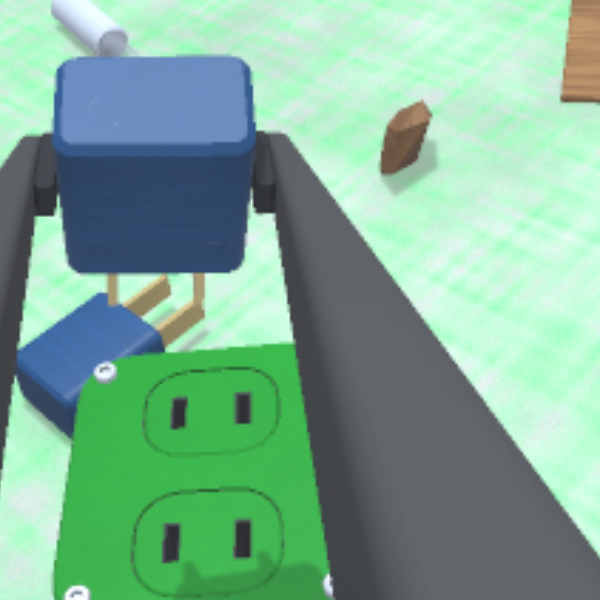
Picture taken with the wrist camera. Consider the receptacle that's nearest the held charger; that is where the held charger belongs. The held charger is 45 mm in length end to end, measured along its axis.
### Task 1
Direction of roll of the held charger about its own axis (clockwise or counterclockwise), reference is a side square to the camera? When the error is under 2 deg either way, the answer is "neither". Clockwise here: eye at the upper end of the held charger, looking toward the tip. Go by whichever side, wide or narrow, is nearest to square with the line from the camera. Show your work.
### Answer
Across its tip, its midline runs from (108, 288) to (202, 288)
Square to the camera, that would run from (108, 288) to (202, 288)
So it's rolled about 0°
Answer: neither
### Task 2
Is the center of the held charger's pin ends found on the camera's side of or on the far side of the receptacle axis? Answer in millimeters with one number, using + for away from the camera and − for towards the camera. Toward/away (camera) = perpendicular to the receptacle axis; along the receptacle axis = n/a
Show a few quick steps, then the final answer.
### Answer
Tip at (155, 288), receptacle at (206, 540)
Gap along the axis ≈ 57.7 mm
Pushed straight in, it lands at (214, 524)
Its miss has a component of 13.8 px away from the camera
Scale that way ≈ 4.81 px/mm
Offset = 13.8 / 4.81 = 2.9 mm
Answer: 2.9
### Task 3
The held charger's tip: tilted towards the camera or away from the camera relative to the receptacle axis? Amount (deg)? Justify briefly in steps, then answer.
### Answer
If it were straight, the held charger would be seen about 48° from end-on
It's seen about 30° from end-on
Its upper end leans 48 - 30 = 18° towards the camera, so its tip points away from the camera
Answer: Away, 18 deg
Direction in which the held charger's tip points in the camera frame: [0.01, 0.62, 0.78]
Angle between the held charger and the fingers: 65 deg
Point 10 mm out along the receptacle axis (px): (197, 504)
